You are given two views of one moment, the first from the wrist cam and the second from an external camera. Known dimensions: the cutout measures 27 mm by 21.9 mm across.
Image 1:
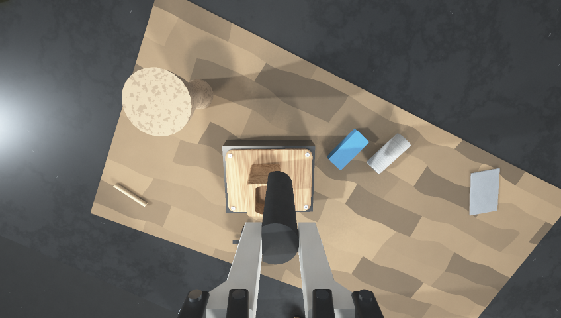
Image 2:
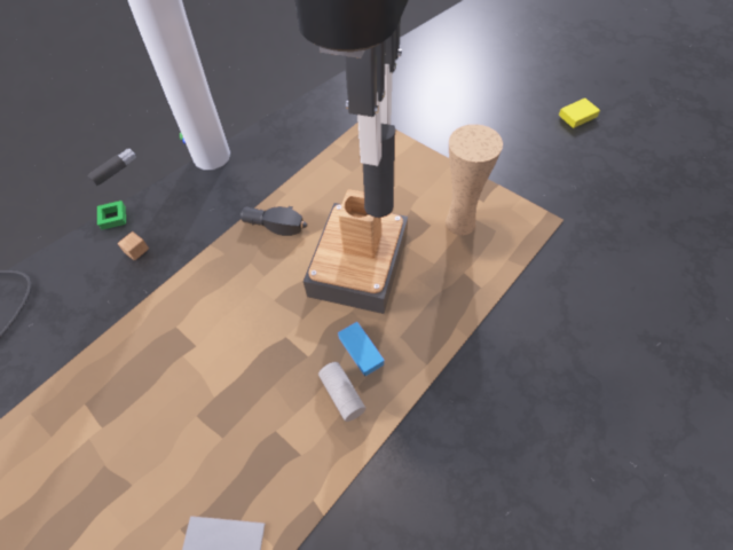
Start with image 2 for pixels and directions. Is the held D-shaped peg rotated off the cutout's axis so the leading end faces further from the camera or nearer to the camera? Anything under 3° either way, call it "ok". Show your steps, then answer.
Leading end at (379, 206)
30 mm back along its center line: (378, 180)
If it were straight, that would be at (378, 181)
The difference has a component of 1.1 px further from the camera
At about 0.97 px/mm, that's 1.1 / 0.97 = 1.1 mm
Its back end leans asin(1.1 / 30) = 2° that way, so its leading end points nearer to the camera
Answer: ok

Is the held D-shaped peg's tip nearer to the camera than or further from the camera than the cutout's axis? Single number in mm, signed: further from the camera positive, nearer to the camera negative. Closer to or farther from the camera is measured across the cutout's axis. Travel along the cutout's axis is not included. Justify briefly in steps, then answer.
Image 2: leading end at (379, 206), cutout at (359, 205)
Image 1: leading end at (277, 185), cutout at (264, 200)
Let g be the gap along the axis, d the offset away from image 2's camera, and s the offset to the right in image 2
s ≈ 15.9 mm
In image 2 it looks -2.5 mm out along the axis: 0.65 g + 0.76 d - 0.02 s = -2.5
In image 1 it looks 9.4 mm across the axis (right is positive): -0.94 d - 0.35 s = 9.4
Solving: g = 15.3 mm, d = -15.9 mm
Answer: -15.9

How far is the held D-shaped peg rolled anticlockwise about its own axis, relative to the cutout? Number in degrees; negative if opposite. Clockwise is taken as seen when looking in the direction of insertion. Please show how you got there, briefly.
Across its leading end, its midline runs from (364, 204) to (393, 209)
Matched to the cutout, that would run from (364, 204) to (393, 209)
So it's rolled about 0°
Answer: 0

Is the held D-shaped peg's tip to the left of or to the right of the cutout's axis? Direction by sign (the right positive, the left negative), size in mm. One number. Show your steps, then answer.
Leading end at (379, 206), cutout at (359, 205)
Gap along the axis ≈ 15.4 mm
Pushed straight in, it lands at (379, 218)
Its miss has a component of 18.8 px to the right
Scale that way ≈ 1.18 px/mm
Offset = 18.8 / 1.18 = 15.9 mm
Answer: 15.9

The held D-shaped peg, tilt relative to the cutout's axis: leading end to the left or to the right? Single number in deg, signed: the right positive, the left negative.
-1
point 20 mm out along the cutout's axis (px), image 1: (264, 211)
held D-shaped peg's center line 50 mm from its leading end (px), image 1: (276, 216)
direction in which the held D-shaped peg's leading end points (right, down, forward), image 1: [0.00, -0.28, 0.96]
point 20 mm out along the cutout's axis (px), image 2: (358, 189)
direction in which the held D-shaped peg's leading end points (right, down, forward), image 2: [0.03, 0.57, 0.82]
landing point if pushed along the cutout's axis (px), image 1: (276, 178)

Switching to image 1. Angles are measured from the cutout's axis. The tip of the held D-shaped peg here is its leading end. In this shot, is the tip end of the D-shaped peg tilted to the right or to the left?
It's tilted to the right.

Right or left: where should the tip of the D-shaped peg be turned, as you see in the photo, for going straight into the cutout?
left

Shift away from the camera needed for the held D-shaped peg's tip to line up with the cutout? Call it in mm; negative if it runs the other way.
19.9

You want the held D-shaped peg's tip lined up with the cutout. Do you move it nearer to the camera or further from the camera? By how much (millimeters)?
further, 19.9 mm
